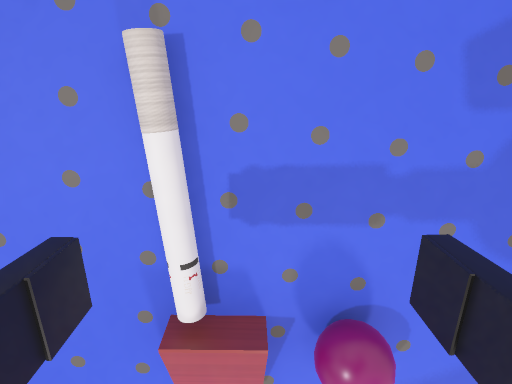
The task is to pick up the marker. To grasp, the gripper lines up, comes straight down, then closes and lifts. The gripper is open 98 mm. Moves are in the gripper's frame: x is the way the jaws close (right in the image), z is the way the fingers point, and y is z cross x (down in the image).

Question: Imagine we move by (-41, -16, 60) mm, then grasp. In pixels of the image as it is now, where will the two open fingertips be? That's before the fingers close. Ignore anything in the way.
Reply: (59, 170) and (269, 169)

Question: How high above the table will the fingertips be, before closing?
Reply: 9 mm

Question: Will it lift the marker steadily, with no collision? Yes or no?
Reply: Yes
